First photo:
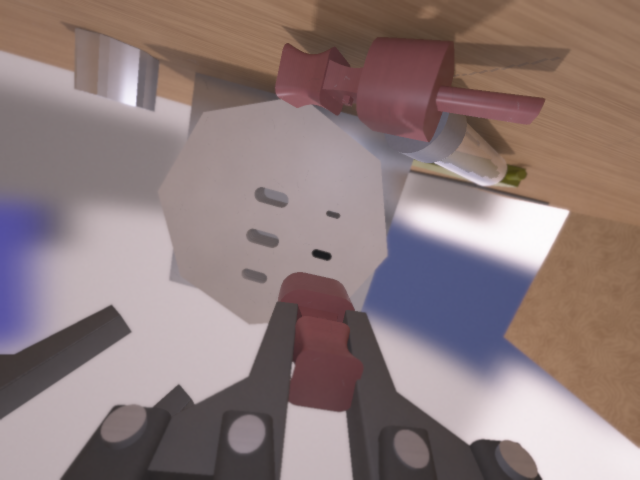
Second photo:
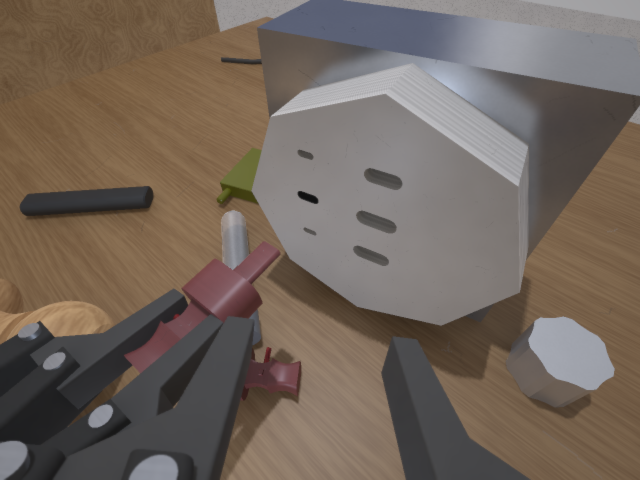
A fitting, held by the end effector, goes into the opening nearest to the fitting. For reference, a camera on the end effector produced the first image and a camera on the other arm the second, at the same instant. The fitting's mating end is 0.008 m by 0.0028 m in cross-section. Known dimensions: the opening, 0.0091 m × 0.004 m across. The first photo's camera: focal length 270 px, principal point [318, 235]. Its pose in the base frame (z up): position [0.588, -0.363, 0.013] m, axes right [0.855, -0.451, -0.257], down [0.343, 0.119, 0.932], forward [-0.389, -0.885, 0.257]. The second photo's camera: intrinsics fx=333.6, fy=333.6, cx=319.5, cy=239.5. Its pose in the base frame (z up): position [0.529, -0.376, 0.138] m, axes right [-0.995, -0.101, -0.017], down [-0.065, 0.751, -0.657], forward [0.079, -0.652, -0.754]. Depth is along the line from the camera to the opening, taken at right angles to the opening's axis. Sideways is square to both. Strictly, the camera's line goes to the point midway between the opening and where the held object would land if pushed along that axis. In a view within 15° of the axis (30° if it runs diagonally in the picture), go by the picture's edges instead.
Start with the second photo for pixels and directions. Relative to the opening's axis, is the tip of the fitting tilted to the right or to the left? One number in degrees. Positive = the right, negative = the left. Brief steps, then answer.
Tip at [272, 247]
30 mm back along its center line: [203, 315]
If it were straight, that would be at [212, 319]
The difference has a component of 9.2 px to the left
At about 3.5 px/mm, that's 9.2 / 3.5 = 2.6 mm
Its tail end leans asin(2.6 / 30) = 5° that way, so its tip points to the right
Final answer: 5
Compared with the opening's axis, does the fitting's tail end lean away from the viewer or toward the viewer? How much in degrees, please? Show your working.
If it were straight, the fitting would be seen about 61° from end-on
It's seen about 70° from end-on
Its tail end leans 70 - 61 = 9° away from the viewer, so its tip points toward the viewer
Final answer: away, 9°
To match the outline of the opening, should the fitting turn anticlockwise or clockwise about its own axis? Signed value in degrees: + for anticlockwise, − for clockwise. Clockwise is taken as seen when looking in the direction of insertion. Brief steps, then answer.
Across its tip, its midline runs from [263, 242] to [280, 252]
Matched to the opening, that would run from [263, 242] to [280, 252]
So it's rolled about 0°
Final answer: 0
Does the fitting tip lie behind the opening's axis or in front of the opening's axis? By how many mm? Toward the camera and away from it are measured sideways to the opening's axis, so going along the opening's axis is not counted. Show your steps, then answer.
The second photo: tip at [272, 247], opening at [307, 197]
The first photo: tip at [309, 278], opening at [321, 254]
Let g be the gap along the axis, d the offset away from the second photo's camera, and s the offset to the right in the second photo
s ≈ 1.7 mm
In the second photo it looks 20.4 mm out along the axis: 0.78 g + 0.63 d - 0.01 s = 20.4
In the first photo it looks 9.3 mm out along the axis: 0.32 g - 0.78 d - 0.53 s = 9.3
Solving: g = 27.6 mm, d = -1.8 mm
Final answer: in front, 1.8 mm
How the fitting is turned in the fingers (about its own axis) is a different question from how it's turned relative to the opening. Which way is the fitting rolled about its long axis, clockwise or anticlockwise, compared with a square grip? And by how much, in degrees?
clockwise, 6°
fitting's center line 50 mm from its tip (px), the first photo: [324, 381]
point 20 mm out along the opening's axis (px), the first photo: [318, 271]
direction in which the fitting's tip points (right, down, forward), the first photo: [-0.09, -0.21, 0.97]
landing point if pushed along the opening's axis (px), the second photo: [313, 198]
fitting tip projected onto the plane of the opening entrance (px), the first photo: [316, 254]
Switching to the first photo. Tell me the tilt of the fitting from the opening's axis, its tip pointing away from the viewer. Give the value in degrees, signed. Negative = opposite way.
4
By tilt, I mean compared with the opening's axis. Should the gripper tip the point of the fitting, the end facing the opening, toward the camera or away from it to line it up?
Toward the camera
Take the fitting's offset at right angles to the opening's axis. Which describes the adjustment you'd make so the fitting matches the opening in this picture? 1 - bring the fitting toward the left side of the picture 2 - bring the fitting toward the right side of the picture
2
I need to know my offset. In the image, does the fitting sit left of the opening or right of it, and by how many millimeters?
Left of it, 2.4 mm
